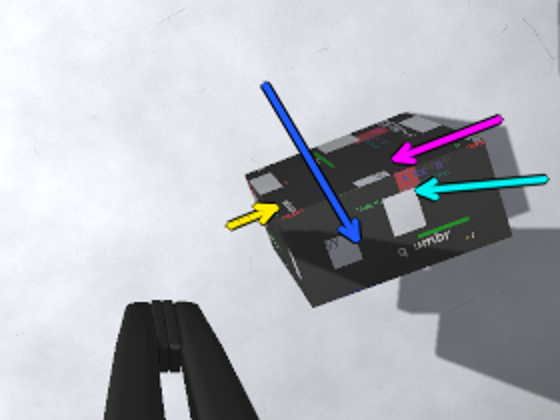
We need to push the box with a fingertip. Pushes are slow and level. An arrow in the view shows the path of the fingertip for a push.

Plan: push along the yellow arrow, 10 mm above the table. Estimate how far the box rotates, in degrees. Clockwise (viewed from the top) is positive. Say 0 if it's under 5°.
0
